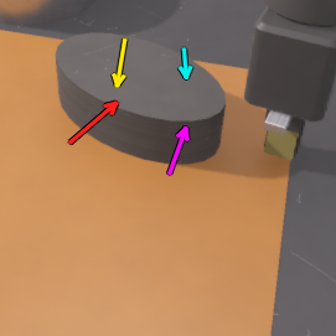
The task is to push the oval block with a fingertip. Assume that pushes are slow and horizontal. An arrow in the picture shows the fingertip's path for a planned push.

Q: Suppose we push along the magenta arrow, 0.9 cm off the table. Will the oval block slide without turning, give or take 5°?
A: No
